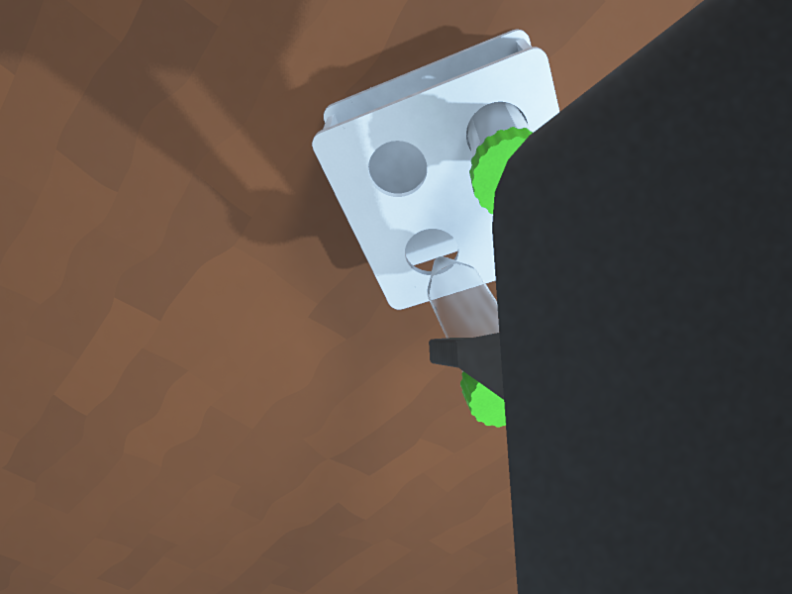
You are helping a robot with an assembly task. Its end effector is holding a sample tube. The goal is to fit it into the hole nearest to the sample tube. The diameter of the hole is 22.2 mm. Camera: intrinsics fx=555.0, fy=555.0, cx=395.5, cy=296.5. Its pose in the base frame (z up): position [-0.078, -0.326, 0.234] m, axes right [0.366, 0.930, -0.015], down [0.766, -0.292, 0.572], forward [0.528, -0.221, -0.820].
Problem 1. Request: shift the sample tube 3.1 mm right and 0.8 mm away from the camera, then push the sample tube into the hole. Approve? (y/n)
No. That move goes the wrong way. Swing the sample tube's back end 13° left, pivoting on its tip. Shift the sample tube 3.1 mm left and 0.8 mm away from the camera. Then push it straight in.
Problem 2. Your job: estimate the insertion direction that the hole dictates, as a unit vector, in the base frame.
[0.00, 0.00, -1.00]
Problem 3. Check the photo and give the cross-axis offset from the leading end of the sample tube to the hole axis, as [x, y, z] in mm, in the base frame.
[0.0, -3.3, 0.0]
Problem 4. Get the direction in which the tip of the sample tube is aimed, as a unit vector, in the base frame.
[-0.08, -0.21, -0.97]
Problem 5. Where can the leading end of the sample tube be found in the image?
x=440, y=261
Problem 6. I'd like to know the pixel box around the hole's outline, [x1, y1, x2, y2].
[404, 228, 458, 275]
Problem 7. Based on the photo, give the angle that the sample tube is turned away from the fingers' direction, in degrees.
38°
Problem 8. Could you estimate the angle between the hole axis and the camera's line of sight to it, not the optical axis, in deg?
30°
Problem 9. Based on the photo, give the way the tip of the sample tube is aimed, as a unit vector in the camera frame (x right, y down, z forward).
[-0.21, -0.56, 0.80]
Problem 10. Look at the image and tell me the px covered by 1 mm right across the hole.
2.4
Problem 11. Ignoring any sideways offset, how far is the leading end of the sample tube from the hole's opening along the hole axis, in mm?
9.2 mm
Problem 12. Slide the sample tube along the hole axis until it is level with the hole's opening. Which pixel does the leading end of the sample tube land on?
x=439, y=250
